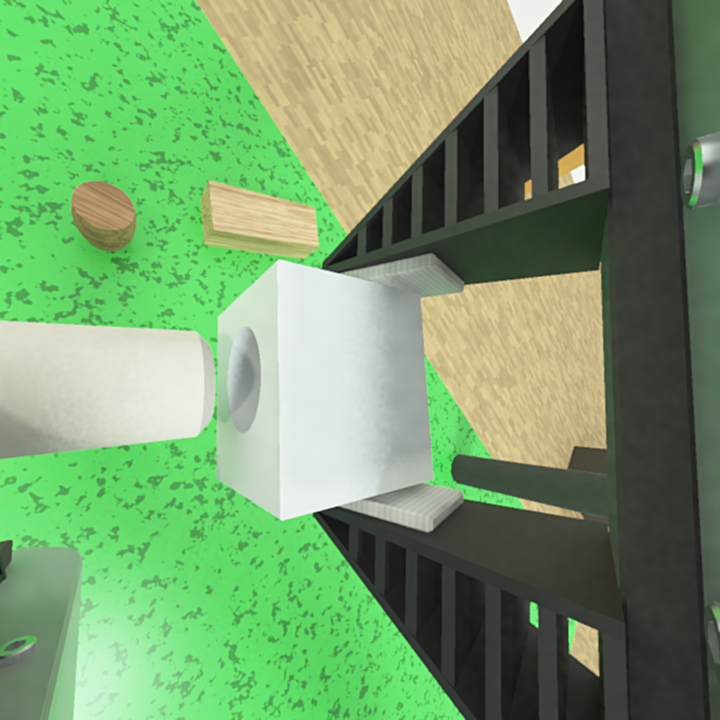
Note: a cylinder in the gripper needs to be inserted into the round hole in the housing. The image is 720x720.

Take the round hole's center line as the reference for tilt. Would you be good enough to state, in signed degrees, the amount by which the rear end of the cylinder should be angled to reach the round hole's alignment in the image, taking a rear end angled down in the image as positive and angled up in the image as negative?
-2°
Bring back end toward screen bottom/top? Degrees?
Toward screen top, 2°
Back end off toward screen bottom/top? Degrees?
Toward screen bottom, 2°
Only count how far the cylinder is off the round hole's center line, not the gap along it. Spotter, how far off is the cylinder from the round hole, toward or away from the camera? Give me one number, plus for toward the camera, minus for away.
-4 mm
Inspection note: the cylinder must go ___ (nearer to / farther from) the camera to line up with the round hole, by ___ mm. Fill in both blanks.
Nearer to, 4 mm
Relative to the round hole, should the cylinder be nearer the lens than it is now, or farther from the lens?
Nearer
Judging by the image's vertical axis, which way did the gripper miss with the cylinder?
Down
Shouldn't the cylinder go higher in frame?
Yes
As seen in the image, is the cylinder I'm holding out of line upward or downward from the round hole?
downward
